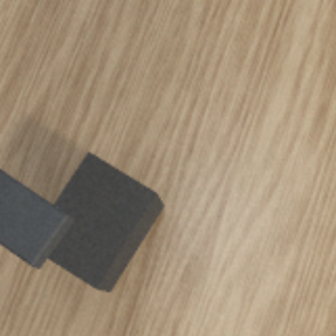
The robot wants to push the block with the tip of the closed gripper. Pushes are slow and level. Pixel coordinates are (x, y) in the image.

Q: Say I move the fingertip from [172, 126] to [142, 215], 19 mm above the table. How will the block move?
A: It slides, and turns clockwise by about 15° (seen from above).
